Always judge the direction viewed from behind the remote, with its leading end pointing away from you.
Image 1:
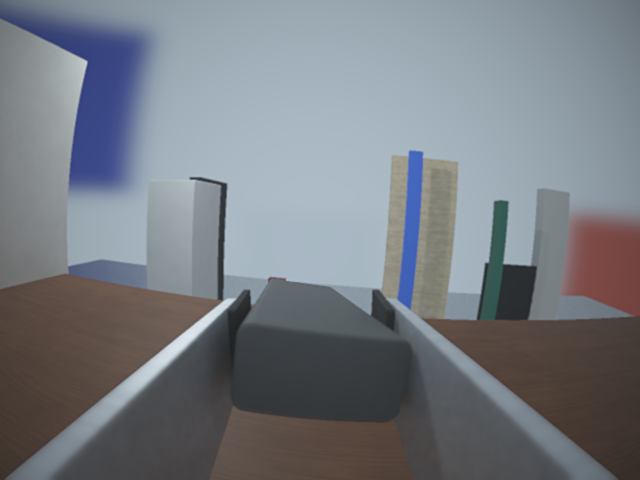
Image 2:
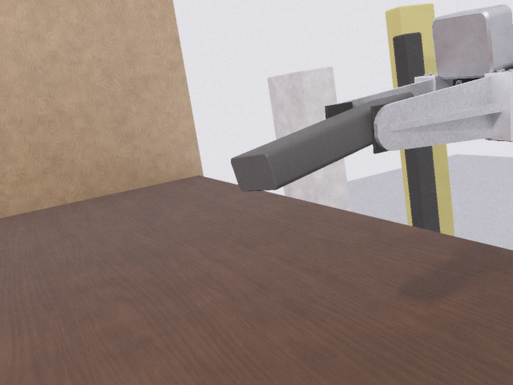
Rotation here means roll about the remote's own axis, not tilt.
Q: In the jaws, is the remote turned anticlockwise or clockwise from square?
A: clockwise

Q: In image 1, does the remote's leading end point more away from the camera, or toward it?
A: away
